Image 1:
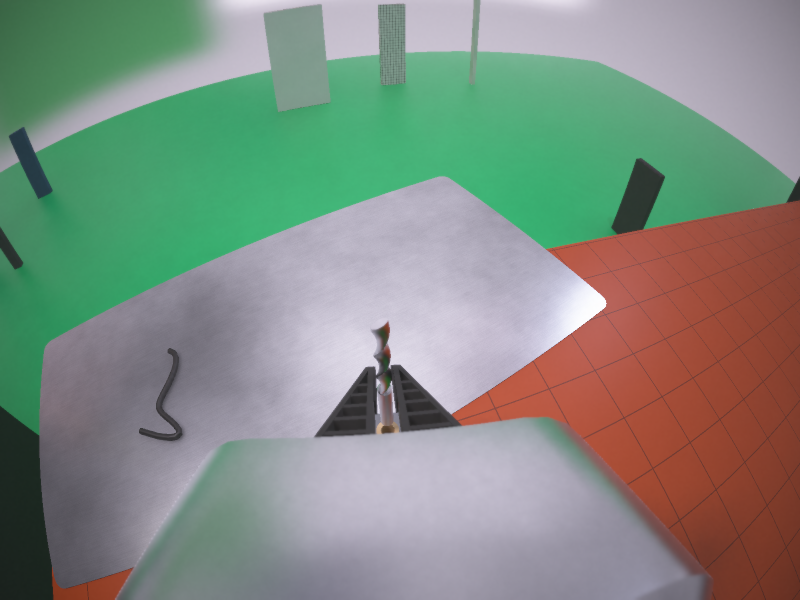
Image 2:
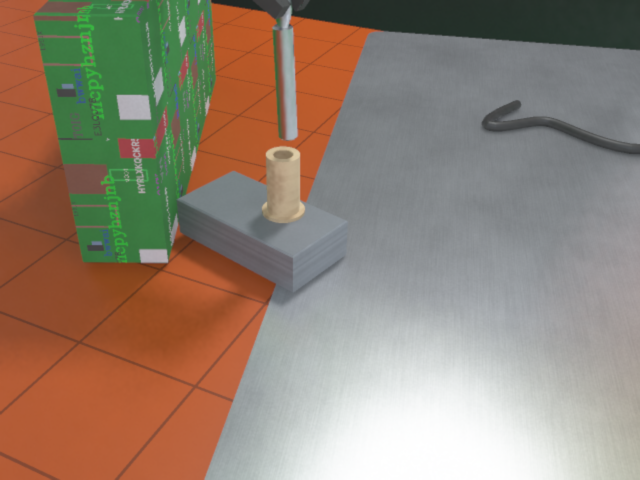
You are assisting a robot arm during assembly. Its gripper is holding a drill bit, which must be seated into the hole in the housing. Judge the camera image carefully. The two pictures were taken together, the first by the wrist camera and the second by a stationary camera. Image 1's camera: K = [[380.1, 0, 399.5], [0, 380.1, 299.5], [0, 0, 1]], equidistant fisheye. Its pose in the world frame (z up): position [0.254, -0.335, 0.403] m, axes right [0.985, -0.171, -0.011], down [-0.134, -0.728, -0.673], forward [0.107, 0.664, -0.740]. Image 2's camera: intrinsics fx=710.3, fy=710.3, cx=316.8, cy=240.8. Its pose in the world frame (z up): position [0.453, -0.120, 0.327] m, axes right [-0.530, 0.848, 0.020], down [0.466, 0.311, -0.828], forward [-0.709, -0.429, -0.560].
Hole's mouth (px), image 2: [283, 154]
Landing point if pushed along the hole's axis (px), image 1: [387, 426]
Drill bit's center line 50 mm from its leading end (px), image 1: [383, 378]

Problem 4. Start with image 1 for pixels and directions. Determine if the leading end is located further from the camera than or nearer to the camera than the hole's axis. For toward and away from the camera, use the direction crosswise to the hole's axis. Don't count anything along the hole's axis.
Further

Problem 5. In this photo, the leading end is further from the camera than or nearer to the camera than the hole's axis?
Further

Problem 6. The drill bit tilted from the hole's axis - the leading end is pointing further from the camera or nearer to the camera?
Further

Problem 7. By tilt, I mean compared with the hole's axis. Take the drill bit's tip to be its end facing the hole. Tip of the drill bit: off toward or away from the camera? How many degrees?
Away, 3°
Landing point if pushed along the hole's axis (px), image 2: [288, 156]
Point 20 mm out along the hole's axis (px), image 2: [282, 103]
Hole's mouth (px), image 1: [387, 430]
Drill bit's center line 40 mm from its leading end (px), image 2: [282, 26]
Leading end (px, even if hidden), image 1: [387, 420]
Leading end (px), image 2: [288, 137]
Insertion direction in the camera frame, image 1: [0.01, 0.67, 0.74]
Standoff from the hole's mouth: 7.5 mm

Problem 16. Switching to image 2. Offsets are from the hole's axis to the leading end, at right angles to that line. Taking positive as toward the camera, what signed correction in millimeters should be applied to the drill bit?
-1.6 mm

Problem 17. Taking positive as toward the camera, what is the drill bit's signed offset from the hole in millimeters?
+1.6 mm
